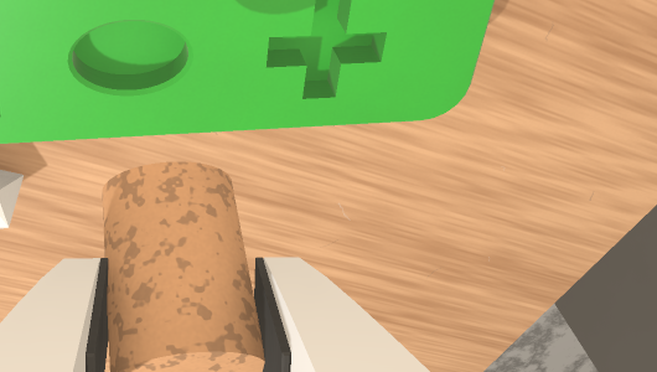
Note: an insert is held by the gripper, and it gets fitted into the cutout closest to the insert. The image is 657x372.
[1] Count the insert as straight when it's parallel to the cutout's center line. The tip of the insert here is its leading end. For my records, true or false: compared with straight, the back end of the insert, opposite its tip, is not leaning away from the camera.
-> False
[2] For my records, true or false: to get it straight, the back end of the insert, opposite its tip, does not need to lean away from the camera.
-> True
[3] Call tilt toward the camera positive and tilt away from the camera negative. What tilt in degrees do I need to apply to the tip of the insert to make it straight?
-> -12°
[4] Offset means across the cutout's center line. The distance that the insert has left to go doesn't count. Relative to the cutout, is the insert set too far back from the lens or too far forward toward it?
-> Too far back from the lens, 1.2 mm.
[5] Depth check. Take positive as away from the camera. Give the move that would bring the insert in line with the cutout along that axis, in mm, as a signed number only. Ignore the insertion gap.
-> -1.2
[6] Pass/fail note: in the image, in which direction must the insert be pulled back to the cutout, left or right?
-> Left
